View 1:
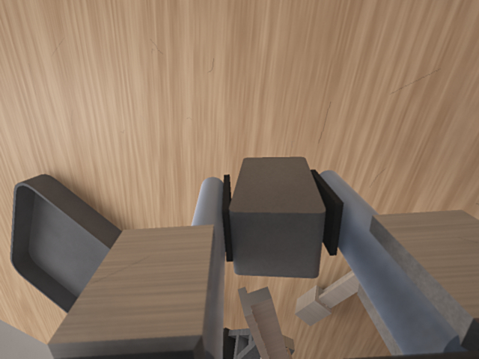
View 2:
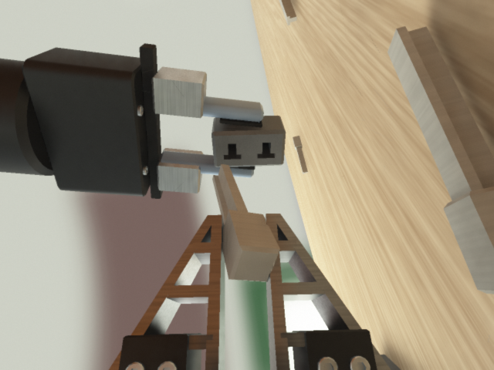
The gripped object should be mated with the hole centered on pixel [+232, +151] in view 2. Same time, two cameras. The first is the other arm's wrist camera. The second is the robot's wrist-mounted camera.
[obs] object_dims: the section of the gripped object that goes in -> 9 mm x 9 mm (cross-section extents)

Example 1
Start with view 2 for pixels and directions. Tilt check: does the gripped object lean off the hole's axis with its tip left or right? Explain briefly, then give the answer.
Tip at [222, 172]
50 mm back along its center line: [241, 227]
If it were straight, that would be at [219, 247]
The difference has a component of 21.9 px right
At about 2.77 px/mm, that's 21.9 / 2.77 = 7.9 mm
Its tail end leans asin(7.9 / 50) = 9° that way, so its tip points left
So: Left
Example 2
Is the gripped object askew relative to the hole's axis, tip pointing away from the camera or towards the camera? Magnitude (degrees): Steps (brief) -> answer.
Tip at [222, 172]
50 mm back along its center line: [241, 227]
If it were straight, that would be at [219, 247]
The difference has a component of 17.1 px towards the camera
At about 1.96 px/mm, that's 17.1 / 1.96 = 8.7 mm
Its tail end leans asin(8.7 / 50) = 10° that way, so its tip points away from the camera
So: Away, 10 degrees
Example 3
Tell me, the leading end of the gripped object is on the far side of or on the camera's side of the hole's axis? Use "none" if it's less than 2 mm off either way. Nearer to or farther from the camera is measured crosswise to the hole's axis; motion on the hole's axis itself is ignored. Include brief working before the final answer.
View 2: tip at [222, 172], hole at [232, 151]
View 1: tip at [255, 297], hole at [273, 254]
Let g be the gap along the axis, d the offset away from view 2's camera, and s the offset to the right in view 2
s ≈ -4.5 mm
In view 2 it looks 10.6 mm out along the axis: 0.48 g + 0.87 d + 0.03 s = 10.6
In view 1 it looks 12.3 mm out along the axis: 0.77 g + 0.06 d - 0.64 s = 12.3
Solving: g = 11.8 mm, d = 5.8 mm
So: Far side
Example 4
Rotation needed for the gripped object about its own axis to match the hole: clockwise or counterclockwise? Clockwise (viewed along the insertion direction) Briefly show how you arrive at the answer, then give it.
Across its tip, its midline runs from [214, 171] to [231, 174]
Matched to the hole, that would run from [214, 173] to [231, 171]
So it's rolled about 18° clockwise
So: Counterclockwise
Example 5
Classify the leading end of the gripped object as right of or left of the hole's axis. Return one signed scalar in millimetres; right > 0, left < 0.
-4.5
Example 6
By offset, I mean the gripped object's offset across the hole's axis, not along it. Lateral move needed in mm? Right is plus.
4.5 mm
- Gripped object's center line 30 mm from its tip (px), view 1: [271, 345]
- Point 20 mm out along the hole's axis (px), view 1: [273, 304]
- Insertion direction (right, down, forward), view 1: [-0.05, -0.91, -0.41]
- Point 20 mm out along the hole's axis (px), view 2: [232, 172]
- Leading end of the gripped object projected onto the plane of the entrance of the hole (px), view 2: [223, 160]
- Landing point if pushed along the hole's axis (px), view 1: [254, 266]
